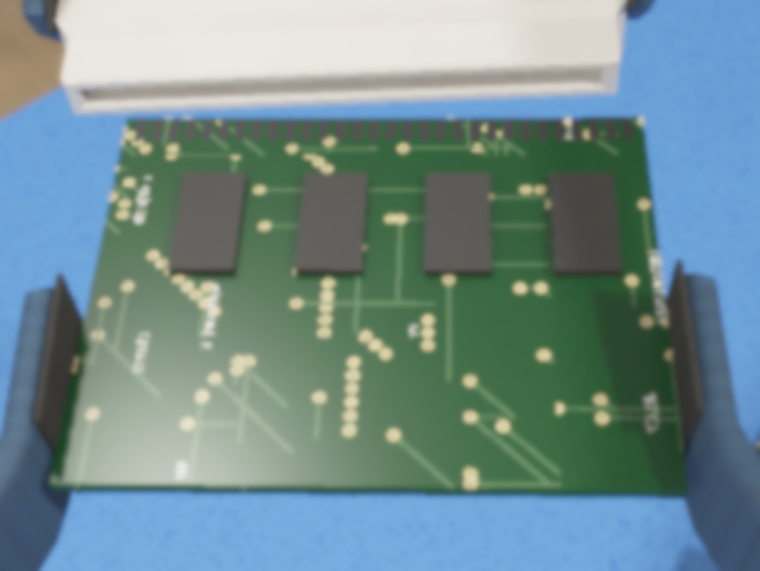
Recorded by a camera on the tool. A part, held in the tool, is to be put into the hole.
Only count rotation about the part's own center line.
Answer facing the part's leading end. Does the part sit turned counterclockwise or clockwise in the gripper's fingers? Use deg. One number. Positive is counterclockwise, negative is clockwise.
0
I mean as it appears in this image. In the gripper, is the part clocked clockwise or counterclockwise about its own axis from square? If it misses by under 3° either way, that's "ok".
ok
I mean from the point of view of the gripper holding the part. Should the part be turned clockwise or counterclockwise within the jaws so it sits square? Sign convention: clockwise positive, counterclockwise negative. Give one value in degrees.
0
